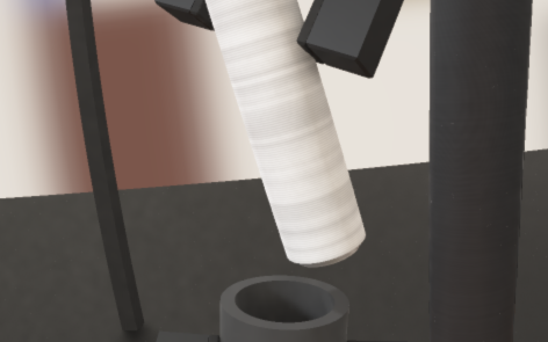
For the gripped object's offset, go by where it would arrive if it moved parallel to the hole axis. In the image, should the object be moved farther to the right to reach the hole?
No
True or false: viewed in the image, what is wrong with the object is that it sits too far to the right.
True
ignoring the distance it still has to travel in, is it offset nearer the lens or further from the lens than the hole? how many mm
further from the lens, 9.6 mm
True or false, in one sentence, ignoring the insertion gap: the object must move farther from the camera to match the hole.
False, it must not move farther from the camera.
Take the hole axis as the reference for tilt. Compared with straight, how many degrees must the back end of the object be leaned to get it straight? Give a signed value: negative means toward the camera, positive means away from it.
+3°
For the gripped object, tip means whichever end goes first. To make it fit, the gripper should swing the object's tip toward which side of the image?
Left
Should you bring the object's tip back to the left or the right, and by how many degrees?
The left, 19°
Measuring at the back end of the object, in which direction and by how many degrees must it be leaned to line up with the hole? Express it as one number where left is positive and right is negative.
-19°
